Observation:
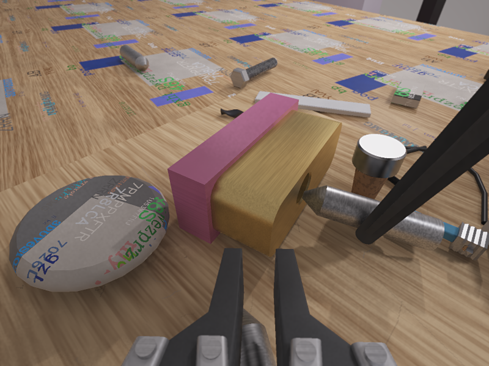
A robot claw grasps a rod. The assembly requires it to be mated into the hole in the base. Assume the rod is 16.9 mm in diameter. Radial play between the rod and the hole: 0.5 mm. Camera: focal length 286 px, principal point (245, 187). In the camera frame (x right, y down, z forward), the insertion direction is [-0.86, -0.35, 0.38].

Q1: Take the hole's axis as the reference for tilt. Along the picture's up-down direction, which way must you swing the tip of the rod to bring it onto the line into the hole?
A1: Upward
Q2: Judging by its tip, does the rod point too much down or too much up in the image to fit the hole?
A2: down
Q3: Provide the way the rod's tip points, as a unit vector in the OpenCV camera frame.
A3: [-0.95, -0.29, 0.13]
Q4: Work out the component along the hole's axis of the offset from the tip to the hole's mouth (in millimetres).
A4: 0.7 mm
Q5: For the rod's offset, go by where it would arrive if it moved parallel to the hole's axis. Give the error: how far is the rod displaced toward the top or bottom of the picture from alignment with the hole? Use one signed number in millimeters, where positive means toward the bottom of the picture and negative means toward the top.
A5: +3.1 mm
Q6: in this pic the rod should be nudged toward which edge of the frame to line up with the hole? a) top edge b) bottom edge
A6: a
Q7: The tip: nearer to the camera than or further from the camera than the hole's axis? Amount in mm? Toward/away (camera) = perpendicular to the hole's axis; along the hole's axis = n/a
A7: Unclear from this view: probably between 8.0 mm nearer and 3.0 mm further. I'd look again from closer, or from another side.
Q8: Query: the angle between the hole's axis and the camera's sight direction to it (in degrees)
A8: 79°
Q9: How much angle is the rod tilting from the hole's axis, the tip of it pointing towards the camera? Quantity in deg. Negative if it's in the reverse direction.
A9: 15
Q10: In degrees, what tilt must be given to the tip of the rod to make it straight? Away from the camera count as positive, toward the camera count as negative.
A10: +15°
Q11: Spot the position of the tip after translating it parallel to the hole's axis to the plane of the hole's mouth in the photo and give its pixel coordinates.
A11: (301, 194)
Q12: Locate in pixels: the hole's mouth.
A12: (304, 188)
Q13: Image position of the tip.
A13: (303, 194)
